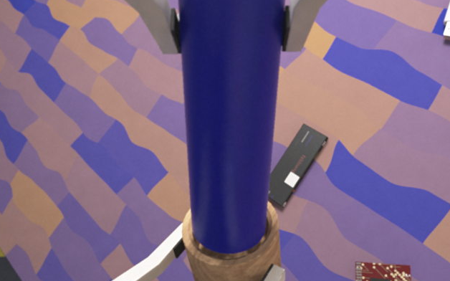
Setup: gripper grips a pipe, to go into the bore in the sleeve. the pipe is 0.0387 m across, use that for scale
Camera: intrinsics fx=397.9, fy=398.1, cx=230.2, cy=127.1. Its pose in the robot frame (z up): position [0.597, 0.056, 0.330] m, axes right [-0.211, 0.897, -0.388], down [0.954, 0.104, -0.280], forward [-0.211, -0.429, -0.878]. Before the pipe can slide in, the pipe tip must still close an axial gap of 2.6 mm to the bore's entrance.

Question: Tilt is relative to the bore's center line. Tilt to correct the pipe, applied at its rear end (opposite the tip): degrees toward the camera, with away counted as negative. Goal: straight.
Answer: 2°
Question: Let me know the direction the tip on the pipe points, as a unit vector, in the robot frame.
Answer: [0.68, -0.16, -0.71]
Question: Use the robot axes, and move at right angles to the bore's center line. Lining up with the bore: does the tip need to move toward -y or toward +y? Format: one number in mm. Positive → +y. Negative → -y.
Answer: -0.8
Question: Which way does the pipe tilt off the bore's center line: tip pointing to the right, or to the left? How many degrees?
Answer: left, 7°
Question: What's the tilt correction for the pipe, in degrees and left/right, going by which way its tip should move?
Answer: 7° right
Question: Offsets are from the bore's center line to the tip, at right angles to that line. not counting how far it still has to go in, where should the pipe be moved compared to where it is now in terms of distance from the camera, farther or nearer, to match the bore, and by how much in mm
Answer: farther, 2.3 mm
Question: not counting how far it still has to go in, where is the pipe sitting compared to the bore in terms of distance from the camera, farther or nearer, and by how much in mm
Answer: nearer, 2.3 mm
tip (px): [228, 223]
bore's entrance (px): [229, 223]
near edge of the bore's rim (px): [235, 255]
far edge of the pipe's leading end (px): [224, 198]
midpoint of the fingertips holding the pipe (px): [231, 42]
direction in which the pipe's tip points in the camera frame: [-0.01, 0.83, 0.55]
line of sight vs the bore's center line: 40°
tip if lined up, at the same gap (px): [229, 220]
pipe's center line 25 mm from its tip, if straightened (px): [223, 189]
